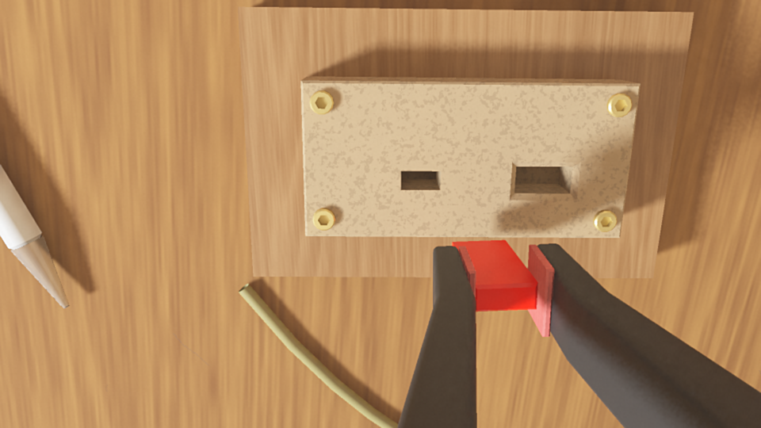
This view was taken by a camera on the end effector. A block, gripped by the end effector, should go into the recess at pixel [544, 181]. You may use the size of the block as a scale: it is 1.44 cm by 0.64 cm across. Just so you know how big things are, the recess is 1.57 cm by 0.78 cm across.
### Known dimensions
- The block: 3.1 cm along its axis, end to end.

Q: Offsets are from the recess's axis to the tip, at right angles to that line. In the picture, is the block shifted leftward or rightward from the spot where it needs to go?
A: It's shifted leftward.

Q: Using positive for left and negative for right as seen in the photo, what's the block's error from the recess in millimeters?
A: +19.1 mm

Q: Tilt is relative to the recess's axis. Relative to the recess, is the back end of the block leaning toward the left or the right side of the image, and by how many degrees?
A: Toward the right side, 2 degrees

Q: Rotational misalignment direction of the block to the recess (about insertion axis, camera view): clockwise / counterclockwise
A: counterclockwise

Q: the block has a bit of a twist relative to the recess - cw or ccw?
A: ccw

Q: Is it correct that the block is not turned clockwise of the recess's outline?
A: Yes

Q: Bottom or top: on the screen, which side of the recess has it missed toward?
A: bottom

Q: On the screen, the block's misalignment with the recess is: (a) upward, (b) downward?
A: (b) downward
